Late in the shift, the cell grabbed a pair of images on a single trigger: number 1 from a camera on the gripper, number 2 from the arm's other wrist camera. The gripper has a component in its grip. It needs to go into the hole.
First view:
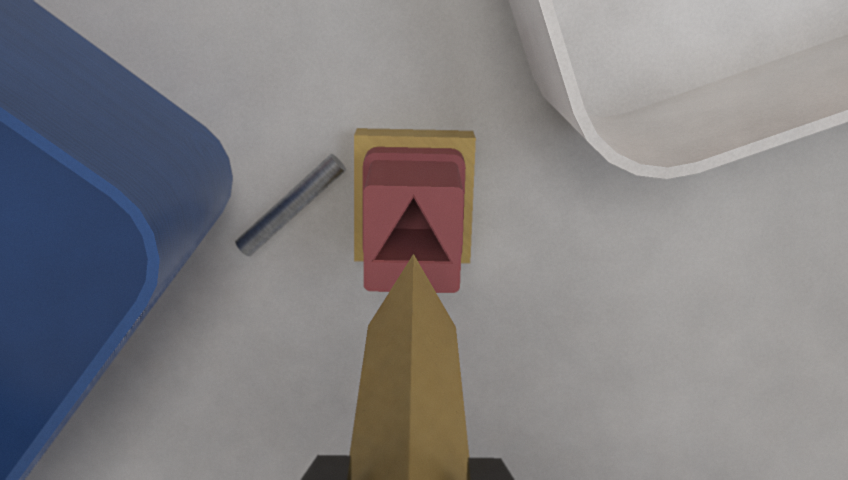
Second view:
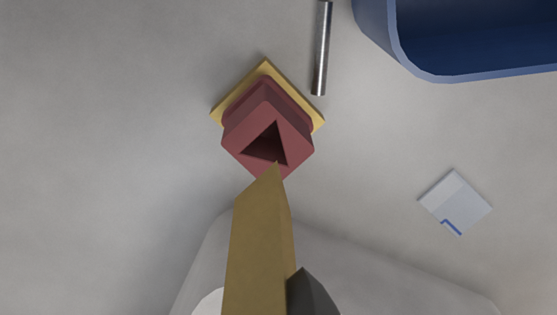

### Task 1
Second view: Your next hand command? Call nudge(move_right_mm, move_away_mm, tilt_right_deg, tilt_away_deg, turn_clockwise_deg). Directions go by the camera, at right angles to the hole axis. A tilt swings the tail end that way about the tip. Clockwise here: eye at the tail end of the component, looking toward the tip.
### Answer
nudge(0.3, -0.1, 0, 0, 0)
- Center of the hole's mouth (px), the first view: (412, 240)
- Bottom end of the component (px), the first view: (412, 302)
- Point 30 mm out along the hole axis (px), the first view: (411, 284)
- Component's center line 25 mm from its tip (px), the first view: (411, 357)
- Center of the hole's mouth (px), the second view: (267, 146)
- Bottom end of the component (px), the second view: (267, 190)
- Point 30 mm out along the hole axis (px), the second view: (268, 178)
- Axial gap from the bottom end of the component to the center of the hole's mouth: 40 mm
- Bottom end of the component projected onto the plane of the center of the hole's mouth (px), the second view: (267, 147)
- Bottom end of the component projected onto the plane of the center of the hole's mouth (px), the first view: (413, 241)
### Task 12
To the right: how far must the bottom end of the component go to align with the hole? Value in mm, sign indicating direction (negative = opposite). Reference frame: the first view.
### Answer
0
